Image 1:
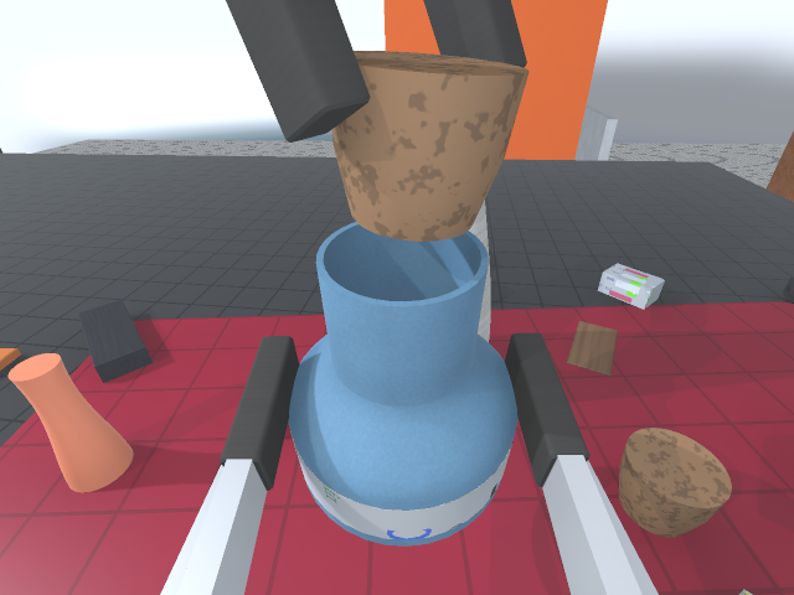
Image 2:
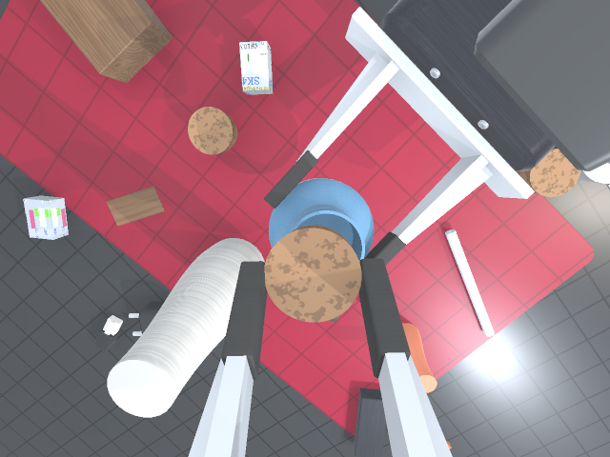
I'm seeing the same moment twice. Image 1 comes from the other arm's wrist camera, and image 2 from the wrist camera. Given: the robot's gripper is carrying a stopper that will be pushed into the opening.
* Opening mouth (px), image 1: (402, 252)
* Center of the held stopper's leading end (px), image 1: (412, 212)
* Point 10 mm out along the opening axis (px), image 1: (401, 208)
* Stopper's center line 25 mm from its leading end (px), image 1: (425, 75)
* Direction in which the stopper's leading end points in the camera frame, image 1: [-0.06, 0.81, 0.58]
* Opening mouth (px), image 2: (325, 249)
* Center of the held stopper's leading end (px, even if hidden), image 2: (316, 256)
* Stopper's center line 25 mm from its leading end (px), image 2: (312, 274)
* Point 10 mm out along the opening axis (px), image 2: (327, 255)
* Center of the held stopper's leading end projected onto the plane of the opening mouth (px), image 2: (315, 252)
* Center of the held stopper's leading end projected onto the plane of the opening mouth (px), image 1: (412, 242)

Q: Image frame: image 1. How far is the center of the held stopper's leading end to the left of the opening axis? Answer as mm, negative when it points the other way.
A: -2.1

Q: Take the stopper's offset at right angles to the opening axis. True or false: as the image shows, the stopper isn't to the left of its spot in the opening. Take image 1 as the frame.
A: True

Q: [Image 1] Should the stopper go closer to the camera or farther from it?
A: Closer

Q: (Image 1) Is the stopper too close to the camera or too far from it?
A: Too far

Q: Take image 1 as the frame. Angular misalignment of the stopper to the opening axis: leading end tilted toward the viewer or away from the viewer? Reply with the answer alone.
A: Toward

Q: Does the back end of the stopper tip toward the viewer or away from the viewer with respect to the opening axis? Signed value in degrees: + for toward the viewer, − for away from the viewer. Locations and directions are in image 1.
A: -3

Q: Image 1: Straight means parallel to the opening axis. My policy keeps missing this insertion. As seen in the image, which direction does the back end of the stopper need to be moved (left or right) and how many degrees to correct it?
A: Left, 4 degrees

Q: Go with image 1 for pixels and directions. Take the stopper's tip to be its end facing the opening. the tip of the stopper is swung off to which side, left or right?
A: left
